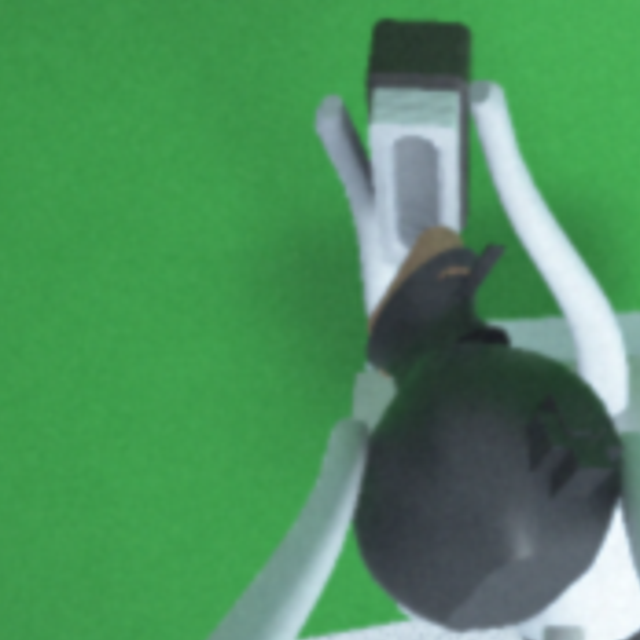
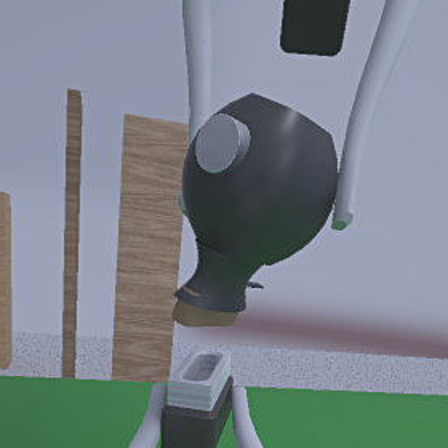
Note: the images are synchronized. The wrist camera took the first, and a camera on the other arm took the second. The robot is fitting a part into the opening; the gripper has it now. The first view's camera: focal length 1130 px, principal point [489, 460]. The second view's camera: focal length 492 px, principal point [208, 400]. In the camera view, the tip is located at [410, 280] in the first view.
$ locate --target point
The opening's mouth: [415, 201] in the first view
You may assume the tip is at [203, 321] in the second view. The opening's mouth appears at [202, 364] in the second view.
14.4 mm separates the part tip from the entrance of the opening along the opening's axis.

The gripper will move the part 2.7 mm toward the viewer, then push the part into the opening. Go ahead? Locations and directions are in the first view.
Not yet. Tilt the part's back end 19.4° to the left, pivoting on its tip. Twist it 27.5° anticlockwise, as seen from its back end. Then make that move, and guide it straight in.
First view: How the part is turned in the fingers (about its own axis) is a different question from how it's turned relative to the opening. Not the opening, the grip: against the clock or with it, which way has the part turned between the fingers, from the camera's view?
with
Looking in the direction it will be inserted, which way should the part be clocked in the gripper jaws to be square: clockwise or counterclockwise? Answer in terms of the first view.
Counterclockwise
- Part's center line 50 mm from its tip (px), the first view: [504, 550]
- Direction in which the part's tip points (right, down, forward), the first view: [-0.30, -0.84, 0.46]
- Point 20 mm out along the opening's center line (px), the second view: [206, 300]
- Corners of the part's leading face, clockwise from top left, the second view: [167, 315], [220, 315], [235, 325], [184, 327]
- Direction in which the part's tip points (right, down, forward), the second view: [-0.39, 0.81, 0.43]
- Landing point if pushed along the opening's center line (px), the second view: [200, 367]
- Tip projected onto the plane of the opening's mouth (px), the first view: [416, 212]
